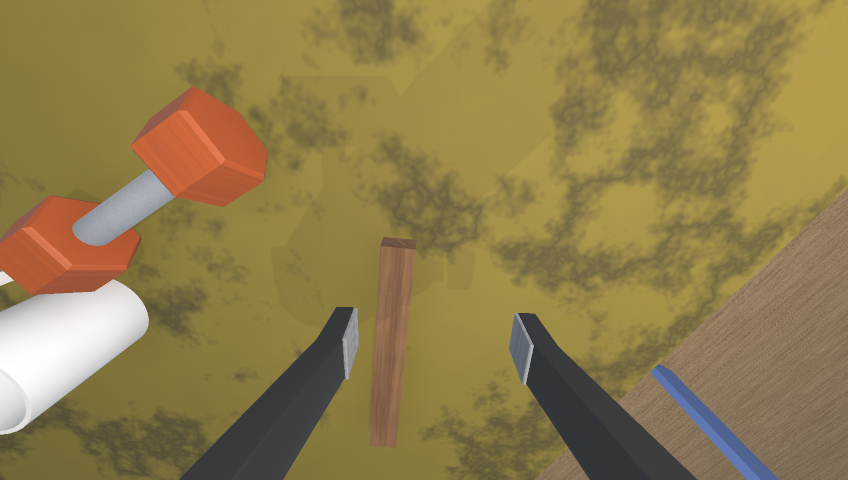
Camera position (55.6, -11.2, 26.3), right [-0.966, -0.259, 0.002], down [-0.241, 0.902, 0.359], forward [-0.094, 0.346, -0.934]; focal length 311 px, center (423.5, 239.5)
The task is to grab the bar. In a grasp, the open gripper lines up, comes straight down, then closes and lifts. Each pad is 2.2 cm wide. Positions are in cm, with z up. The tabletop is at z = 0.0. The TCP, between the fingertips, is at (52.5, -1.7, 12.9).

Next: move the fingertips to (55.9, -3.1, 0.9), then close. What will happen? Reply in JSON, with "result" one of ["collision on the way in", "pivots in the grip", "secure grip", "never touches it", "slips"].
{"result": "never touches it"}

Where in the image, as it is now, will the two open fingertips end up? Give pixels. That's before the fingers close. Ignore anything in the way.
(349, 217) and (441, 220)

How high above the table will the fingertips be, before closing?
0.9 cm

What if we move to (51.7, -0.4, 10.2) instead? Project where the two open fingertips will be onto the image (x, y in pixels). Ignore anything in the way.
(375, 318) and (503, 322)

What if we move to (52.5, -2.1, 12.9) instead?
(359, 320) and (513, 325)

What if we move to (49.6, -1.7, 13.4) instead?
(411, 343) and (566, 348)

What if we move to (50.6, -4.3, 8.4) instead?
(409, 253) and (534, 258)
